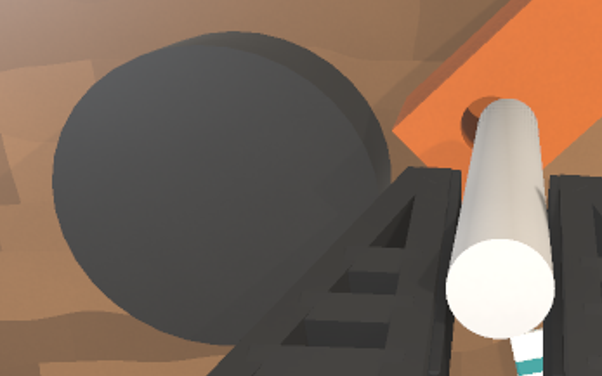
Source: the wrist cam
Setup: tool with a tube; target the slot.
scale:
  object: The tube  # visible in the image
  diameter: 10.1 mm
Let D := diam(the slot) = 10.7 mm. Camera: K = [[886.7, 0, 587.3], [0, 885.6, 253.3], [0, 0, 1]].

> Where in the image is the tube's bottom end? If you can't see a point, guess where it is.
(508, 127)
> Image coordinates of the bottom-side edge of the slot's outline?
(492, 156)
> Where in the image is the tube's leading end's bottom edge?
(508, 153)
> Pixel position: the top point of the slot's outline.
(490, 96)
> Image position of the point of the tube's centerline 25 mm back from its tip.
(506, 163)
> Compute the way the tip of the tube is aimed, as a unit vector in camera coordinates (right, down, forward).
[-0.07, -0.34, 0.94]
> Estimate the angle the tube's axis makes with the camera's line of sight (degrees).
12 deg
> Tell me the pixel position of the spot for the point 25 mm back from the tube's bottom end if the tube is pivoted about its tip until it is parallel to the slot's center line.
(513, 163)
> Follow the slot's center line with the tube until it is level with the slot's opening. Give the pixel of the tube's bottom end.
(507, 119)
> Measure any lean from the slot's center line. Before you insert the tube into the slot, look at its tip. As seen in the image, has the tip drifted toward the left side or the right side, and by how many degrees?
The right side, 2 degrees
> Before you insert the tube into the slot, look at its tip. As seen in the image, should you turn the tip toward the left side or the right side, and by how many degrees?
The left side, 2 degrees
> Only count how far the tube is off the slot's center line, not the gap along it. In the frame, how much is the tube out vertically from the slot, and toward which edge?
1 mm, toward the top edge
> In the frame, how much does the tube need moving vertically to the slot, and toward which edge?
1 mm, toward the bottom edge
